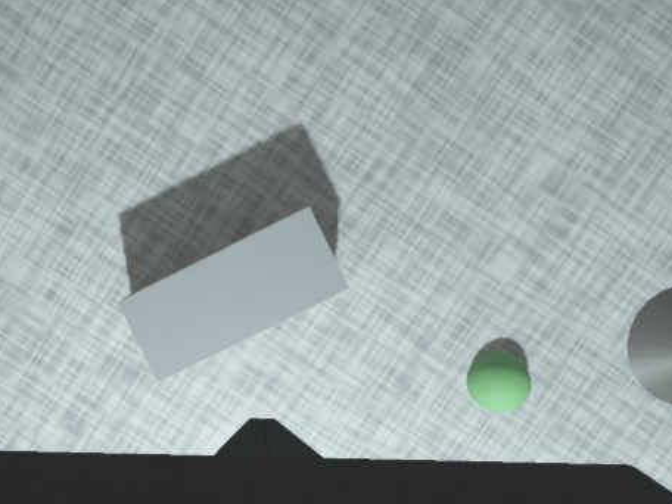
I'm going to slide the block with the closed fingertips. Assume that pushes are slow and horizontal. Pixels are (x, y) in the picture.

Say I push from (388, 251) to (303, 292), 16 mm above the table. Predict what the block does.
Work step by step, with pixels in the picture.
In the picture, it goes mostly left.
The center of mass is at (232, 290).
The push's line passes below the center of mass.
Pushing left, below the center of mass, turns it clockwise.
Answer: It slides, and turns clockwise by about 10° (seen from above).
